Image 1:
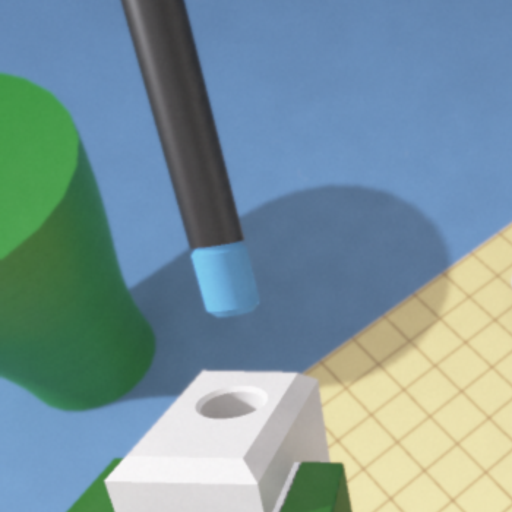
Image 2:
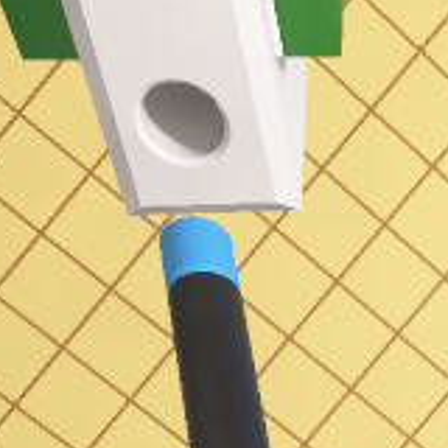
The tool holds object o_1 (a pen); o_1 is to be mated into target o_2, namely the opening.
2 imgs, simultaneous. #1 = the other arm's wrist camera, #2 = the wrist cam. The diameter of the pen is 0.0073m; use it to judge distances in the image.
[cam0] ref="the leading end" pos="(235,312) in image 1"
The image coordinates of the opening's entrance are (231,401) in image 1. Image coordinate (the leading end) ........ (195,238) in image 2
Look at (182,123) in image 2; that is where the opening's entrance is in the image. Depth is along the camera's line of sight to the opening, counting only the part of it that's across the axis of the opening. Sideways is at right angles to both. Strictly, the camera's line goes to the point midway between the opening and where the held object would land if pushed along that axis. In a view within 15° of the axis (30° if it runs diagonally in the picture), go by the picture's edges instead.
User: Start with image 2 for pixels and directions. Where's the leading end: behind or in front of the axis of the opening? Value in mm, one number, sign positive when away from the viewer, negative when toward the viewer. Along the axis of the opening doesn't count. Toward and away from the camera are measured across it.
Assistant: 7.0
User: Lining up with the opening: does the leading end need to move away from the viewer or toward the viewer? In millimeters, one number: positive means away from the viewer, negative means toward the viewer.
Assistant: -7.0
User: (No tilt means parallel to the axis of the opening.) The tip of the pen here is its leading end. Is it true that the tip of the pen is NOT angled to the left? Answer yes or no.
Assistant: no
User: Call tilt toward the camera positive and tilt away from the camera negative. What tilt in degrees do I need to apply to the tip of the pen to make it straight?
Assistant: -6°
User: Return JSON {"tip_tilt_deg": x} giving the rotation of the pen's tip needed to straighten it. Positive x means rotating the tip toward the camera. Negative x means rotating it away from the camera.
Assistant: {"tip_tilt_deg": -6}
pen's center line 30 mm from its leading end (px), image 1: (174,82)
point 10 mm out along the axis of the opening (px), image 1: (217,336)
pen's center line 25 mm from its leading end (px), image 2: (222,403)
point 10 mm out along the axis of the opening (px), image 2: (175,169)
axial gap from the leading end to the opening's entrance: 10.5 mm
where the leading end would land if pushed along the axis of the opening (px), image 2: (201,189)
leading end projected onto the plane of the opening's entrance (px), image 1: (248,377)
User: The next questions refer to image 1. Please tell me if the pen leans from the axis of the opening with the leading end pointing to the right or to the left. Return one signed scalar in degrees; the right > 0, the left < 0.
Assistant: 3
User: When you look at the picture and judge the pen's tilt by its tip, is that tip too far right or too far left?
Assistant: The tip is too far right.
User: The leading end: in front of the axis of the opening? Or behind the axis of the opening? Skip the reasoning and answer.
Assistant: behind
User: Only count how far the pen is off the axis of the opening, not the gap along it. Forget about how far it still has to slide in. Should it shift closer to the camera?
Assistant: Yes
